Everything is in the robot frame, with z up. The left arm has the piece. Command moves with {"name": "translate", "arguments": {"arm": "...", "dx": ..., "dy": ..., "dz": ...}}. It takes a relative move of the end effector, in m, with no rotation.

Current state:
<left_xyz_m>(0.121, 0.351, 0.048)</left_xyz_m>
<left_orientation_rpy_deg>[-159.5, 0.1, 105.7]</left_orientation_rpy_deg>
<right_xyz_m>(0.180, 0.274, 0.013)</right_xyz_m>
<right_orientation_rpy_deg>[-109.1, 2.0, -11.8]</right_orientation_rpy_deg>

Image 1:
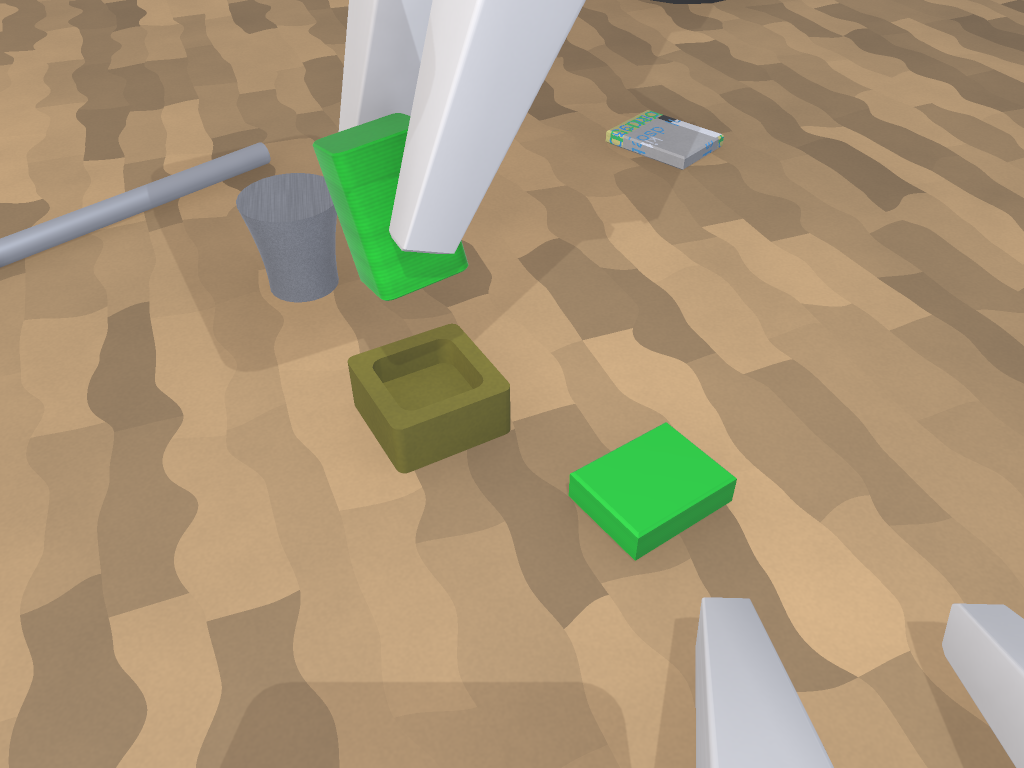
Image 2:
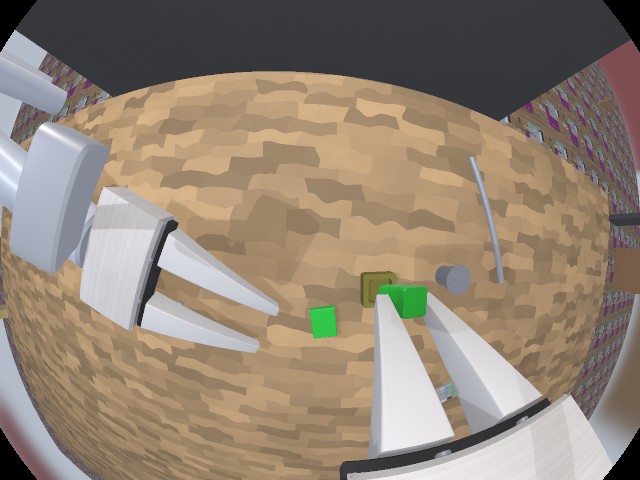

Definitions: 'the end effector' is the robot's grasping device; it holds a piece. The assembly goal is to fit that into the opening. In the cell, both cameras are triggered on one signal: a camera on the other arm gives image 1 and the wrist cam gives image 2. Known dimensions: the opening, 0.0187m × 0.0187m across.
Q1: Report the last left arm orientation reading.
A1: [-159.5, 0.1, 105.7]
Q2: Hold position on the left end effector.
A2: {"name": "translate", "arguments": {"arm": "left", "dx": 0.000, "dy": 0.000, "dz": 0.000}}
